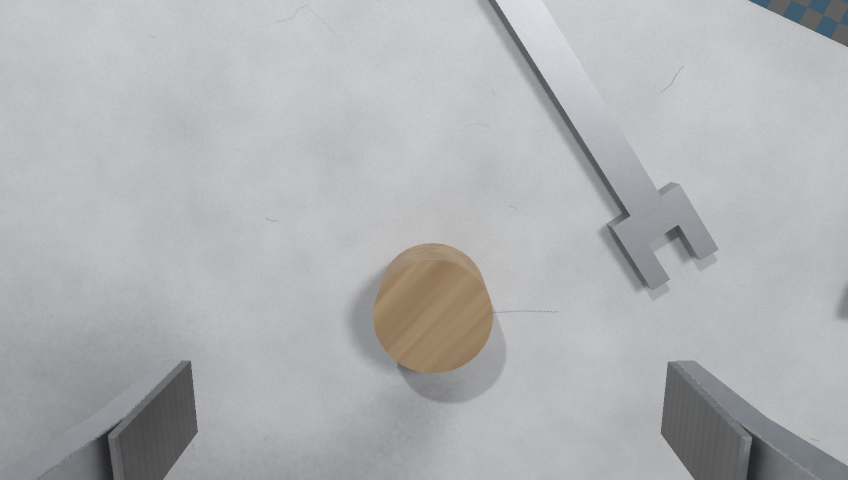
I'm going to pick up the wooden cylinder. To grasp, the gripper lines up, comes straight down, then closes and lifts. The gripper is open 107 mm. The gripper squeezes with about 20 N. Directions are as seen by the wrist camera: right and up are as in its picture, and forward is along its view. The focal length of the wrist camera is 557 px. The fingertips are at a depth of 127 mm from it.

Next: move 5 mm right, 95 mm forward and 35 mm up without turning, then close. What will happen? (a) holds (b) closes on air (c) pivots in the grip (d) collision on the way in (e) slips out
e

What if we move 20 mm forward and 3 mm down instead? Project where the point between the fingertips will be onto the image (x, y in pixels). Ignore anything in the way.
(427, 388)

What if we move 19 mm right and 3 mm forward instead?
(510, 392)

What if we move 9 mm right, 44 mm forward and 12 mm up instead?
(456, 318)
